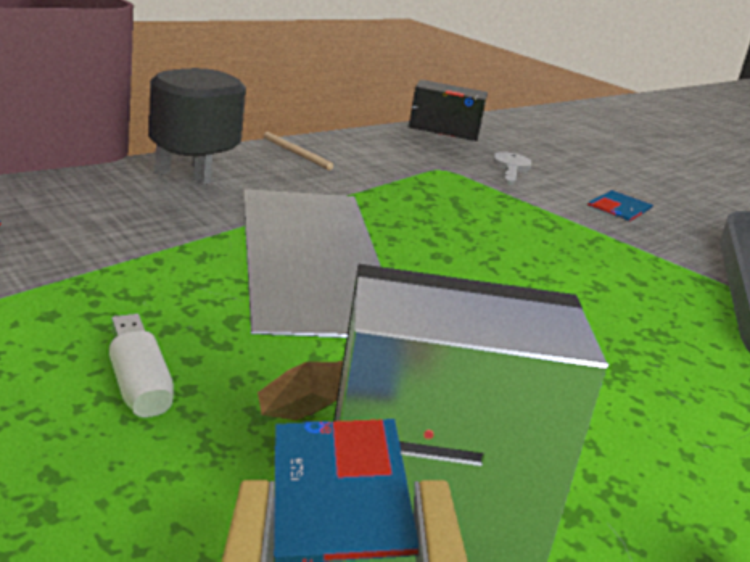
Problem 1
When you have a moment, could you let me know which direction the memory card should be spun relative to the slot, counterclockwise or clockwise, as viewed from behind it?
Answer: Clockwise
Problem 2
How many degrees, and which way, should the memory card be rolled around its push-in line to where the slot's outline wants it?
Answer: 8° clockwise.
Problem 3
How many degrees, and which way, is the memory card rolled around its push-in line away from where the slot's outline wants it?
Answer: 8° counterclockwise.
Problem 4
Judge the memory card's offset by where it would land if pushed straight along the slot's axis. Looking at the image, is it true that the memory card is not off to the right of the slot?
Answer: Yes
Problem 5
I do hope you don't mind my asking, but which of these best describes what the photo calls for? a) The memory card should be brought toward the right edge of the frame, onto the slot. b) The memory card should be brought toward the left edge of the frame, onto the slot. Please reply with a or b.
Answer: a
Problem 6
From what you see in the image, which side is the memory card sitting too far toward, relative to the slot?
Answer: The left
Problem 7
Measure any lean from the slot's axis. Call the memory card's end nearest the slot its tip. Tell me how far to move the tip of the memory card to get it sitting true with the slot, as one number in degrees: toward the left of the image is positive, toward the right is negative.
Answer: -7°
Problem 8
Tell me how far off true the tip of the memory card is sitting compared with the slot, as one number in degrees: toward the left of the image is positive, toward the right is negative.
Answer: 7°
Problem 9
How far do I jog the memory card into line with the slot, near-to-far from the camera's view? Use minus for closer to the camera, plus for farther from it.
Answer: +10.4 mm
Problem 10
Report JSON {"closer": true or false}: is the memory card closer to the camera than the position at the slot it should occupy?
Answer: {"closer": true}
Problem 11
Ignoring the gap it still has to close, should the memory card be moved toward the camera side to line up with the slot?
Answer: No
